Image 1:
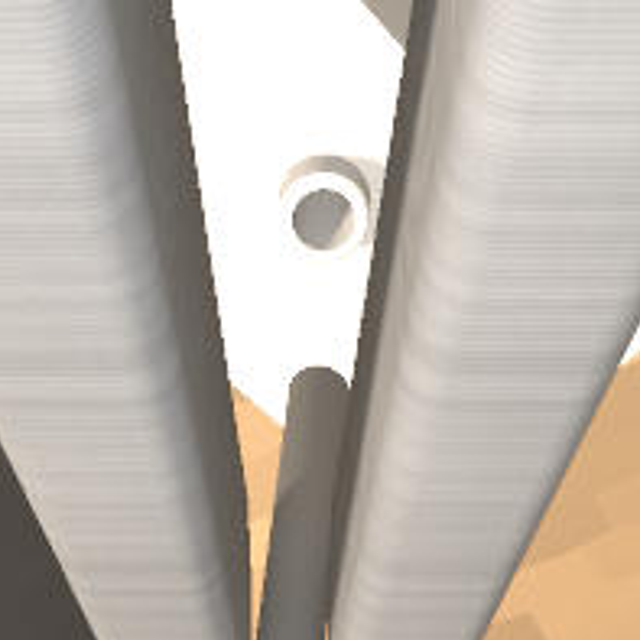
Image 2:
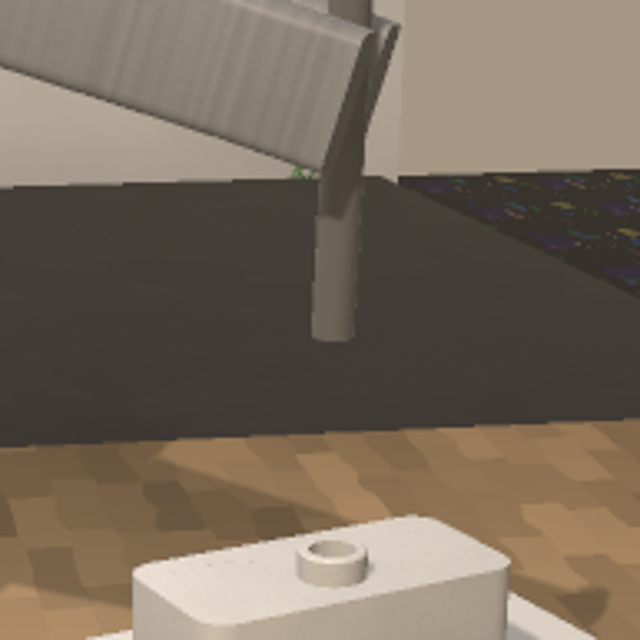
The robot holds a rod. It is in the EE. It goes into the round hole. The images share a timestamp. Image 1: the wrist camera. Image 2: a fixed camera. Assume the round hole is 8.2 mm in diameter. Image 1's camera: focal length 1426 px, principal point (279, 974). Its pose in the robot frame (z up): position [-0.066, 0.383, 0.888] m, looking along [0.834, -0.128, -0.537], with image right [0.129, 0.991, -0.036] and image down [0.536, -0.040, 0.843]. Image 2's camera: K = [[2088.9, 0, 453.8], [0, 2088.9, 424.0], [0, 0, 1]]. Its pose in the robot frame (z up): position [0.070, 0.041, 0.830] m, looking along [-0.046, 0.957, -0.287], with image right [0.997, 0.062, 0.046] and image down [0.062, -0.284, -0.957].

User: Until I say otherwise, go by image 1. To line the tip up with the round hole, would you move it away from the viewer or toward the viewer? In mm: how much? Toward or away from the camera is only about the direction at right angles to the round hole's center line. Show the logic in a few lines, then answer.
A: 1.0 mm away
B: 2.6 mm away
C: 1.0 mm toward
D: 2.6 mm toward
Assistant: Image 1: tip at (319, 392), round hole at (323, 220)
Image 2: tip at (332, 335), round hole at (332, 548)
Let g be the gap along the axis, d the offset away from image 1's camera, and s the offset to the right in image 1
s ≈ 0.1 mm
In image 1 it looks 17.2 mm out along the axis: 0.49 g + 0.87 d = 17.2
In image 2 it looks 34.7 mm out along the axis: 0.94 g - 0.08 d + 0.34 s = 34.7
Solving: g = 36.8 mm, d = -1.0 mm
So: A
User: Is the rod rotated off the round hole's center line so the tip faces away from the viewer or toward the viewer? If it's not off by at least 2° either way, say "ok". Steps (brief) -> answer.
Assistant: If it were straight, the rod would be seen about 35° from end-on
It's seen about 38° from end-on
Its back end leans 38 - 35 = 3° away from the viewer, so its tip points toward the viewer
So: toward
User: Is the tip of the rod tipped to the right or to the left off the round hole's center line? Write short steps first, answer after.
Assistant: Tip at (319, 392)
30 mm back along its center line: (297, 582)
If it were straight, that would be at (313, 575)
The difference has a component of 15.5 px to the left
At about 9.75 px/mm, that's 15.5 / 9.75 = 1.6 mm
Its back end leans asin(1.6 / 30) = 3° that way, so its tip points to the right
So: right
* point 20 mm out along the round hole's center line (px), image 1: (320, 313)
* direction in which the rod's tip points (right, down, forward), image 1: [0.09, -0.86, 0.50]
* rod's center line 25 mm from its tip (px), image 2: (340, 185)
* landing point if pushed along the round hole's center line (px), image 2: (326, 547)
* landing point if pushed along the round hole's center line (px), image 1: (325, 211)
